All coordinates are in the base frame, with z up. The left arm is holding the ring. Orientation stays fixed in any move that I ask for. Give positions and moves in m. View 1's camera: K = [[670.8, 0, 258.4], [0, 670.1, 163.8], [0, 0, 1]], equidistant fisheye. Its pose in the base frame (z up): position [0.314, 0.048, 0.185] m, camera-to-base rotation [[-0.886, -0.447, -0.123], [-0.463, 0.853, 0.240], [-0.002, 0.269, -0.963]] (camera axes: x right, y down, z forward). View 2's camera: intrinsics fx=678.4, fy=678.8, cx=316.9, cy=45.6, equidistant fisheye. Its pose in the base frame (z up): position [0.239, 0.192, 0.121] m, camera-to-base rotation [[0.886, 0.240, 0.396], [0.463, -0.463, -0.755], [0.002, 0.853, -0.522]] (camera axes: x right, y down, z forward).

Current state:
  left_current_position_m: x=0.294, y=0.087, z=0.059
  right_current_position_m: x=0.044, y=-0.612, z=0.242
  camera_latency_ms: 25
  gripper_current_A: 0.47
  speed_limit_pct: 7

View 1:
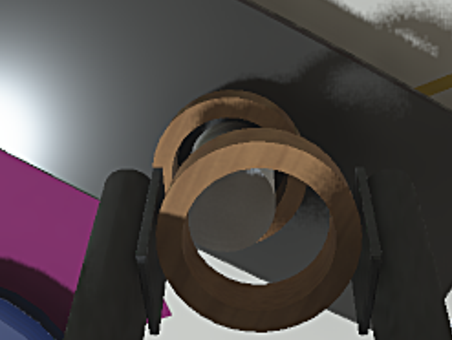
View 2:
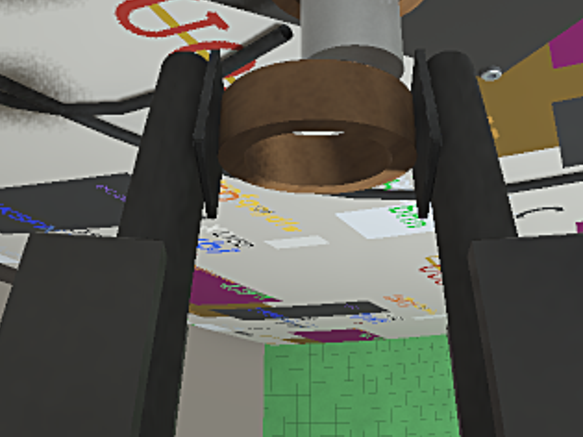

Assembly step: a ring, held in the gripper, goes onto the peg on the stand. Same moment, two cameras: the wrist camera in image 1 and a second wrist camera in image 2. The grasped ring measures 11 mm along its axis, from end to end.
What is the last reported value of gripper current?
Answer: 0.47 A
